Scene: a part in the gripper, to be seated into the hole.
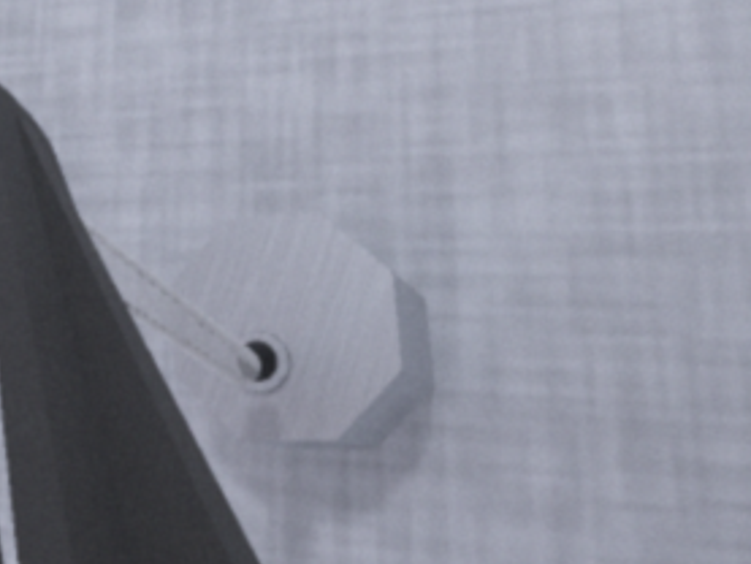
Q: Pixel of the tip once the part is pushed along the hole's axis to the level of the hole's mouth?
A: [269, 376]
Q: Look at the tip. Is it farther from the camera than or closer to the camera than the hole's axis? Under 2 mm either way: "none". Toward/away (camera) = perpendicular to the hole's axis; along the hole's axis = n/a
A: Closer
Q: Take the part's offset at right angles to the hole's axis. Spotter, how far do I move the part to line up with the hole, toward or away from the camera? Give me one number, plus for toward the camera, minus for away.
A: -3.3 mm
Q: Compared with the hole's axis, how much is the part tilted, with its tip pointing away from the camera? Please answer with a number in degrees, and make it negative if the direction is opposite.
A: 1
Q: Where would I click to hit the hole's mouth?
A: [257, 361]
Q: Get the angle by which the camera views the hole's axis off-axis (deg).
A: 16
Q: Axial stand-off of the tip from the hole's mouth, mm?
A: 21.0 mm
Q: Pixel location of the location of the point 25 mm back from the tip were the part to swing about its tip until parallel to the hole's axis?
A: [201, 354]
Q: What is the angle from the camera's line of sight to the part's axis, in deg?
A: 16
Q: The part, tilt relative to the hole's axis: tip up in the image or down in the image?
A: Down
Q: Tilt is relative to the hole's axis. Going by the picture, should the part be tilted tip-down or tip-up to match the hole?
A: tip-up
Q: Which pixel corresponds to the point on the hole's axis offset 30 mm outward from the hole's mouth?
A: [214, 346]
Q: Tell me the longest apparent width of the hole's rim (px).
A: 42
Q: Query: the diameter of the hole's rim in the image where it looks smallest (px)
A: 40
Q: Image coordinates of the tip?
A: [241, 366]
